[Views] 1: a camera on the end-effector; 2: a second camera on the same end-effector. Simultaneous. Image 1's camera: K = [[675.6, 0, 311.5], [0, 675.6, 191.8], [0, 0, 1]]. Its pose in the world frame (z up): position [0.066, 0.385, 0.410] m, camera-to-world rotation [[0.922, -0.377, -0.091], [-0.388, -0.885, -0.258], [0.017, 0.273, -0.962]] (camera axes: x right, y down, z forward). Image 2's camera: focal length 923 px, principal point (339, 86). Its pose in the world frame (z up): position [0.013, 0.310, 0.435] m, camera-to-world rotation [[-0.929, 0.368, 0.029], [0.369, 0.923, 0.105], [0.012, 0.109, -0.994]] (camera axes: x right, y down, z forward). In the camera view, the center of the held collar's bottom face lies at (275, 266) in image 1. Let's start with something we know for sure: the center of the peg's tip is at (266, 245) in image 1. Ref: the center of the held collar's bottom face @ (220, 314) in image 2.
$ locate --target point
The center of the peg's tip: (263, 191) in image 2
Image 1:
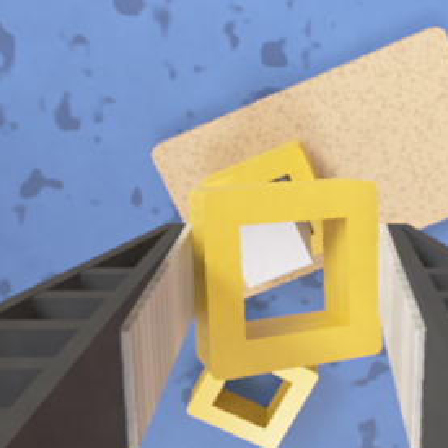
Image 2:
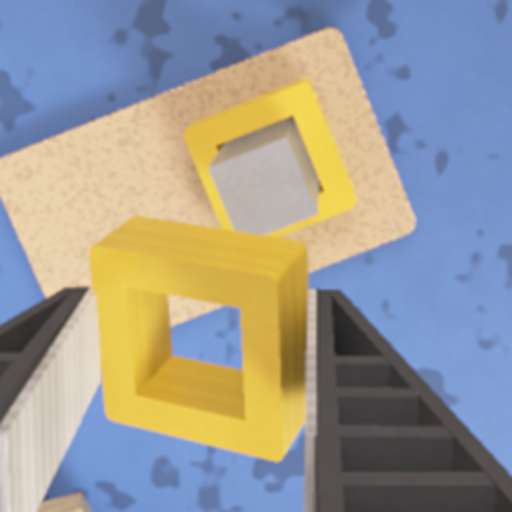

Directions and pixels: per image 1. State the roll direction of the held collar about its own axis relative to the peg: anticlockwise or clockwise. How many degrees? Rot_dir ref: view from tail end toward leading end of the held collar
clockwise, 23 degrees
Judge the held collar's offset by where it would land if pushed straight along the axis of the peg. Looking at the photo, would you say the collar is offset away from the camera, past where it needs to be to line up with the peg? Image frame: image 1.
No
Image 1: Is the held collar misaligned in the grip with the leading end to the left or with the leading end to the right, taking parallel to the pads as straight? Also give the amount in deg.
left, 22 degrees
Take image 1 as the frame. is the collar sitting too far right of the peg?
yes
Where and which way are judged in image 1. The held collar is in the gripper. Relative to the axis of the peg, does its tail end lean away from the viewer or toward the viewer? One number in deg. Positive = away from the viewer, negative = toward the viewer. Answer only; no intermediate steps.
-14
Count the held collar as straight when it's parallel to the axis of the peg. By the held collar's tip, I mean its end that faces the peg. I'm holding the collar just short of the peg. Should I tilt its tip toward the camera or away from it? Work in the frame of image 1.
Toward the camera.
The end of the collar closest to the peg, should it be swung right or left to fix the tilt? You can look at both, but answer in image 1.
It should be swung right.
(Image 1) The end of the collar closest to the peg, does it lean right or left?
It leans left.
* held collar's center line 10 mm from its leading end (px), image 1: (296, 276)
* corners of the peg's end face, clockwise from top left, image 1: (220, 228), (284, 201), (312, 262), (249, 287)
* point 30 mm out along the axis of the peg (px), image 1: (258, 303)
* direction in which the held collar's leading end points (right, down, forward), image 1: [-0.37, -0.06, 0.93]
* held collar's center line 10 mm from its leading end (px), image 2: (186, 352)
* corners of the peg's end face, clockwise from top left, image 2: (207, 168), (286, 137), (318, 214), (240, 244)
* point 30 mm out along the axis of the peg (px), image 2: (249, 235)
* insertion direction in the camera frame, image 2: [-0.01, -0.11, 0.99]
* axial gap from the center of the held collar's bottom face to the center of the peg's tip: 37 mm
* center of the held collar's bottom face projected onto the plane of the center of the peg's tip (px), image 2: (243, 244)
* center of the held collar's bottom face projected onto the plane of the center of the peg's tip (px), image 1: (281, 202)
